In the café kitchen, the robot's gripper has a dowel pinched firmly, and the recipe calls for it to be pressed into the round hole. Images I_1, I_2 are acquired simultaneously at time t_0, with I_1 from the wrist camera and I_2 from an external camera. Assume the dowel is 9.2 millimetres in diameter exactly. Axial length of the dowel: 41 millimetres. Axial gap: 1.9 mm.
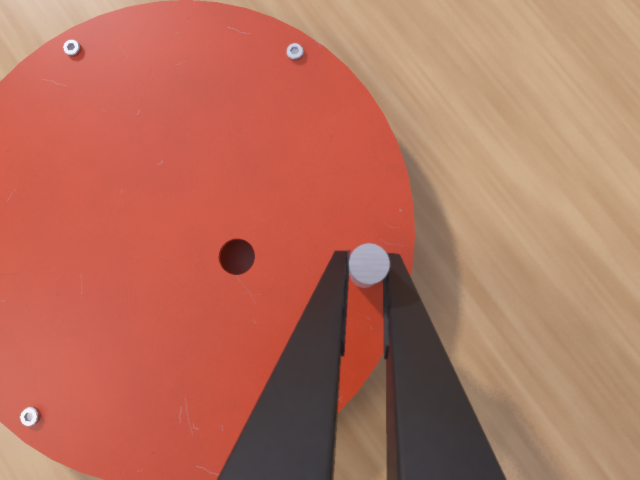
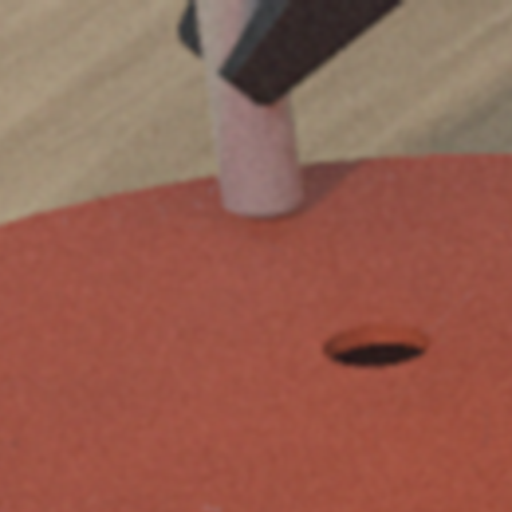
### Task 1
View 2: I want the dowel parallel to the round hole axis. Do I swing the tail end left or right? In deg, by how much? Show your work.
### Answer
Tip at (263, 199)
20 mm back along its center line: (241, 33)
If it were straight, that would be at (241, 33)
The difference has a component of 0.0 px left
At about 9.02 px/mm, that's 0.0 / 9.02 = 0.0 mm
Its tail end leans asin(0.0 / 20) = 0° that way
=> 0 degrees
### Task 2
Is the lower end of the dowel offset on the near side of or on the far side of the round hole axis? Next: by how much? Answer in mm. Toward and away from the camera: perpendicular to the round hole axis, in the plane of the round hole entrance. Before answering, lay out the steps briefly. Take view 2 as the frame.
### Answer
View 2: tip at (263, 199), round hole at (377, 345)
View 1: tip at (364, 272), round hole at (236, 256)
Let g be the gap along the axis, d the offset away from view 2's camera, and s the offset to the right in view 2
s ≈ -10.5 mm
In view 2 it looks 17.7 mm out along the axis: 0.91 g + 0.41 d + 0.01 s = 17.7
In view 1 it looks -38.1 mm out along the axis: 0.23 g - 0.97 d + 0.04 s = -38.1
Solving: g = 1.9 mm, d = 39.3 mm
=> Far side, 39.3 mm
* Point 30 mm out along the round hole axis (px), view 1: (210, 247)
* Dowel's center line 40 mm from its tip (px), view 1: (369, 263)
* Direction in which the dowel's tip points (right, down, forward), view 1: [0.05, 0.13, 0.99]
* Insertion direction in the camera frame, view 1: [0.05, 0.13, 0.99]
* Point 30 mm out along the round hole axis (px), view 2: (347, 80)
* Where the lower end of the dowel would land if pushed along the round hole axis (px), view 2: (265, 214)
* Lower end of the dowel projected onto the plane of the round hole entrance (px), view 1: (364, 273)
